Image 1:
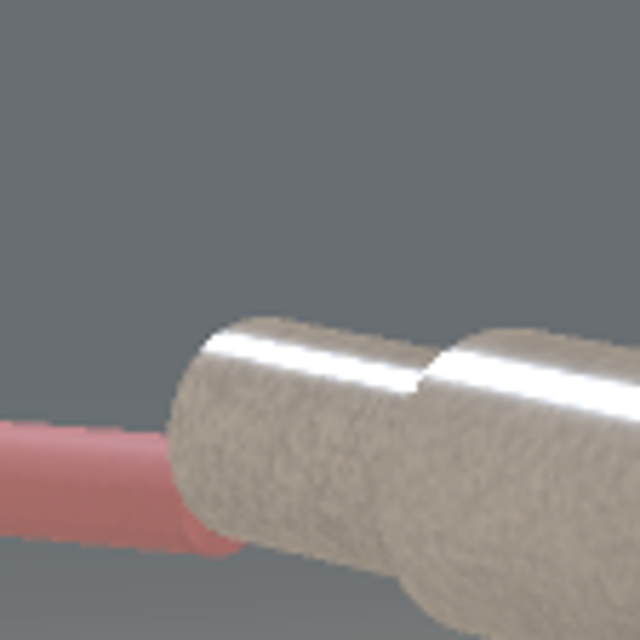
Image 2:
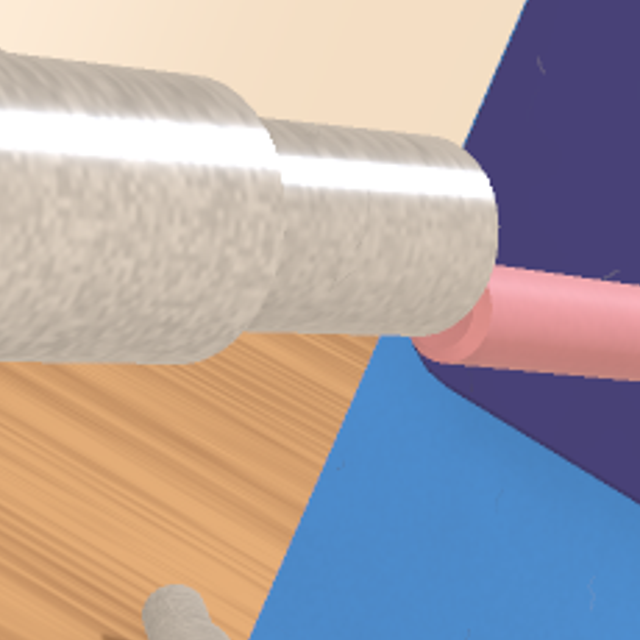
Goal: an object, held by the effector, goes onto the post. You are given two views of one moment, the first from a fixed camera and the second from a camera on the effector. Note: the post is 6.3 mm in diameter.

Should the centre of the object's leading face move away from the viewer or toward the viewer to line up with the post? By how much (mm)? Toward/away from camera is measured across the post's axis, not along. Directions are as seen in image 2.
0.3 mm away
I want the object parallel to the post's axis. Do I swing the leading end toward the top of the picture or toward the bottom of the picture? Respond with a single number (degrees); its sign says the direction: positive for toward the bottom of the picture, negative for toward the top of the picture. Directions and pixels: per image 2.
3
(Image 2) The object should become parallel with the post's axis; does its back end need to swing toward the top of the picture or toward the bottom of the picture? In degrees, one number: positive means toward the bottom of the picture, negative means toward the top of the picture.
-3
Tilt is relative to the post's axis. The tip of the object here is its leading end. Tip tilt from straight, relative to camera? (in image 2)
5° toward the camera.
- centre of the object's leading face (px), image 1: (253, 428)
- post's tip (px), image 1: (231, 498)
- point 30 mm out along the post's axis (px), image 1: (620, 532)
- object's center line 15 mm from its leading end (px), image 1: (431, 466)
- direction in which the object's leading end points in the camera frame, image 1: [-0.57, -0.23, 0.79]
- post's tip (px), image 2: (440, 310)
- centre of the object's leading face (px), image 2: (422, 236)
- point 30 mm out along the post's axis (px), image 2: (110, 270)
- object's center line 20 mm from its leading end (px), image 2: (182, 220)
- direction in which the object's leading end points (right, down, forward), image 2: [0.72, -0.02, 0.69]
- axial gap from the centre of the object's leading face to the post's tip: 3.3 mm
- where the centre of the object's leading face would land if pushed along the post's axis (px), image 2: (454, 241)
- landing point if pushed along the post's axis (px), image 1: (212, 425)
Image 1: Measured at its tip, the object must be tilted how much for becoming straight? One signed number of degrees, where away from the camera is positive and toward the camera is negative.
-3°
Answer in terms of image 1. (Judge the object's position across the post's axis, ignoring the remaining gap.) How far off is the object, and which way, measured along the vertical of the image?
3.8 mm toward the top
